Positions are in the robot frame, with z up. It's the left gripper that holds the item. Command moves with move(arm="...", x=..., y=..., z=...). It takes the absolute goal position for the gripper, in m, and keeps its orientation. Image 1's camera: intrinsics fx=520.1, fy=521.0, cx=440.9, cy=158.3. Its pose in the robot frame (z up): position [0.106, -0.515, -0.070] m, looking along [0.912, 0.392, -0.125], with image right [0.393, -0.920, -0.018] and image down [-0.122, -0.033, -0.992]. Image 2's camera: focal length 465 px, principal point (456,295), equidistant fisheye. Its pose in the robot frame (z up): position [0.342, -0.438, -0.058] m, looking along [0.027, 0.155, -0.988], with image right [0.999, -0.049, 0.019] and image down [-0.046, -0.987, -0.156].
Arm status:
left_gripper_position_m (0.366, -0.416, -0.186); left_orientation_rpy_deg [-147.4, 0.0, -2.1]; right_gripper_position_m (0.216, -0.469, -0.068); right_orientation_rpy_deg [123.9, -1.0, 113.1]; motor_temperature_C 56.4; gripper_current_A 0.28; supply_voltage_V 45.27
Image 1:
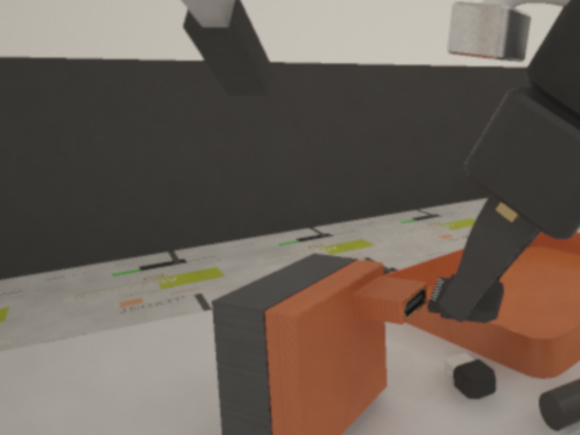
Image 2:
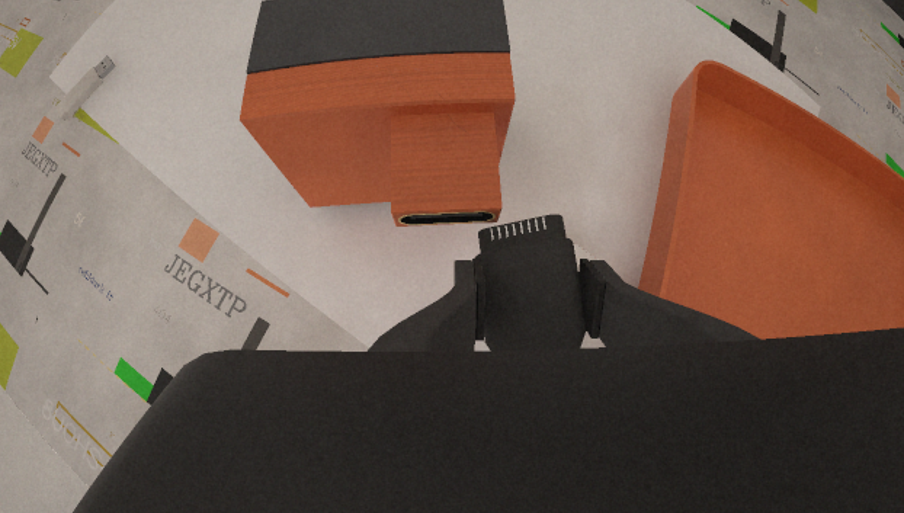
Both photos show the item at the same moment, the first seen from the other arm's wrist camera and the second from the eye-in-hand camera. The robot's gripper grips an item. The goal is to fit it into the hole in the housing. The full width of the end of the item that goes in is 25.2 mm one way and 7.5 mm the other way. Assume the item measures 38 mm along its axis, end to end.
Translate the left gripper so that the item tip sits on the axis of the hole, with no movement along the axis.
move(arm="left", x=0.345, y=-0.416, z=-0.183)
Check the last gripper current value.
0.28 A
